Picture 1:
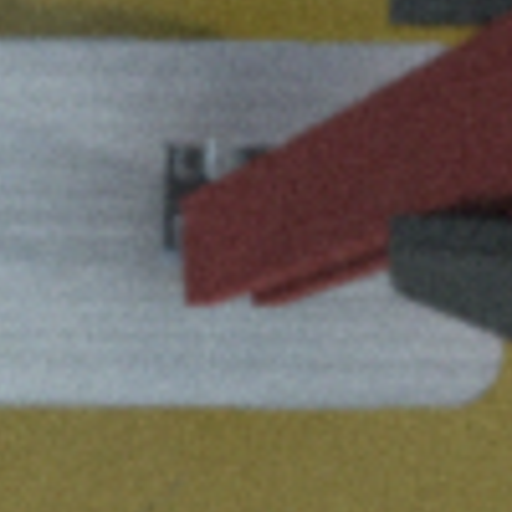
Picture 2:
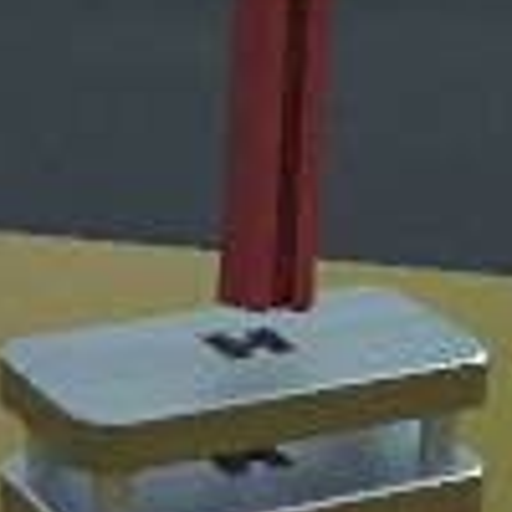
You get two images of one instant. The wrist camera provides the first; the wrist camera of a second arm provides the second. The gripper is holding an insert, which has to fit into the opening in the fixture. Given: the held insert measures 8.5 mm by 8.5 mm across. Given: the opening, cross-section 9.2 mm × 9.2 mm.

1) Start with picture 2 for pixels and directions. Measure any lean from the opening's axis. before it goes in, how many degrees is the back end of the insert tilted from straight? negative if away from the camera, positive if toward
-14°

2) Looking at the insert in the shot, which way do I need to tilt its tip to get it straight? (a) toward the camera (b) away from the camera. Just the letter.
b

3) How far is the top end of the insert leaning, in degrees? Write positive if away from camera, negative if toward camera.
+14°

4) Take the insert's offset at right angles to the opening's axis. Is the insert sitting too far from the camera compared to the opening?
No

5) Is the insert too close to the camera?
Yes.

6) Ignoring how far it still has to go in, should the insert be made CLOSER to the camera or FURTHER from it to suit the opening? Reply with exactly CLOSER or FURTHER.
FURTHER

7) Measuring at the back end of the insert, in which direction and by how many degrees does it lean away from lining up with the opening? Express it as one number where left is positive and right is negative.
-2°

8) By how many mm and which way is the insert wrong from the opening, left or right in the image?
2 mm right

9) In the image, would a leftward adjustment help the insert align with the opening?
Yes

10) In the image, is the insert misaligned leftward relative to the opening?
No
